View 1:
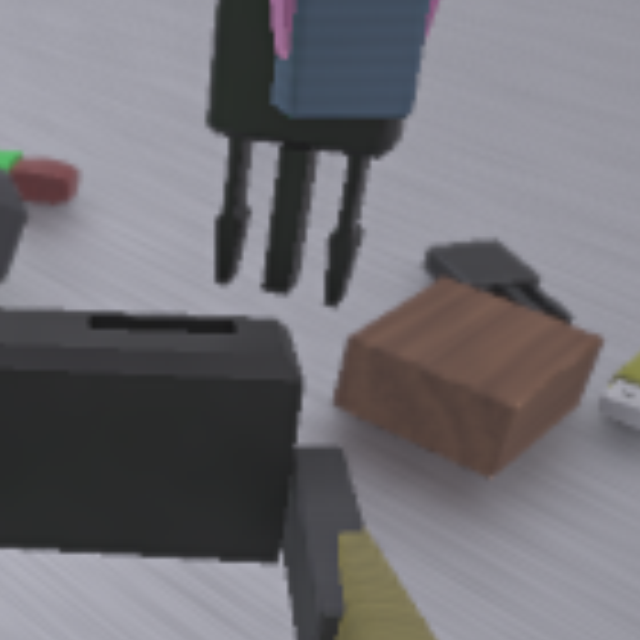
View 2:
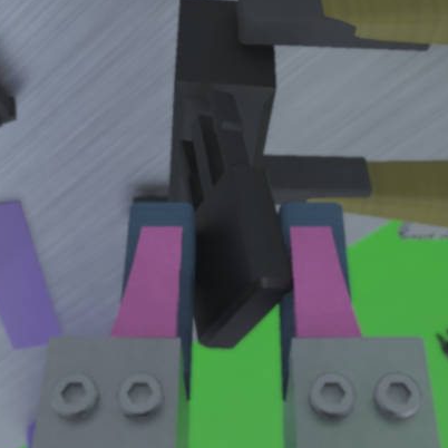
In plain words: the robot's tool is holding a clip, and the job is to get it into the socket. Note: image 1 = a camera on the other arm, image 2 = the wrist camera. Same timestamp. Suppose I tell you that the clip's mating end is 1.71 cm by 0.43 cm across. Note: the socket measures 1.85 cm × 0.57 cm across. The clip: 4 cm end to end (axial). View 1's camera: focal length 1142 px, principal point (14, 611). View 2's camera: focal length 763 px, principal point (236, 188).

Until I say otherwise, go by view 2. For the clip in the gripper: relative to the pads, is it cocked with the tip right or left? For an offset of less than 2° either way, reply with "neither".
left

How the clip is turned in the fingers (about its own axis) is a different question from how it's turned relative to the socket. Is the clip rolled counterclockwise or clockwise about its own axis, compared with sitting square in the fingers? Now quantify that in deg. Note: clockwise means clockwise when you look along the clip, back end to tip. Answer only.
28° clockwise

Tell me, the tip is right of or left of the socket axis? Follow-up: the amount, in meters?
0.000 m

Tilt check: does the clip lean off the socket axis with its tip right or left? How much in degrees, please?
10° left

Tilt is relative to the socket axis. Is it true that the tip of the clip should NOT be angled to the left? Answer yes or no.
yes

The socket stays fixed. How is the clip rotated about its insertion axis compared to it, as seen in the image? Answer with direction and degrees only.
clockwise 22 degrees

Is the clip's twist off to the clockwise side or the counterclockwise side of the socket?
clockwise

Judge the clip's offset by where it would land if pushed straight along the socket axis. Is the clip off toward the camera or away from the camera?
toward the camera

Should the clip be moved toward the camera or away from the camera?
away from the camera

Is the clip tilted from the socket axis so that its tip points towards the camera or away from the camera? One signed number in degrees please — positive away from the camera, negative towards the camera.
-1
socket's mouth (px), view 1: (161, 324)
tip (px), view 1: (279, 288)
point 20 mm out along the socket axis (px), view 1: (174, 154)
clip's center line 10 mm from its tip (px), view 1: (291, 208)
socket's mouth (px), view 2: (205, 150)
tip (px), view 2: (204, 120)
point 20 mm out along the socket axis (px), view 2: (202, 234)
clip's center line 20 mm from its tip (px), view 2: (222, 210)
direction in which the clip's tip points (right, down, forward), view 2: [-0.18, -0.79, 0.58]
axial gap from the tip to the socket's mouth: 0.005 m
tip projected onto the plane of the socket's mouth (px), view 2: (204, 101)
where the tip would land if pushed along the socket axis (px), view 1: (275, 326)

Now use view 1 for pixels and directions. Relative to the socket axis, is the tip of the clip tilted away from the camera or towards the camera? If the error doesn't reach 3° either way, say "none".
away

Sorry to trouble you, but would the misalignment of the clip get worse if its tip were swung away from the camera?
Yes
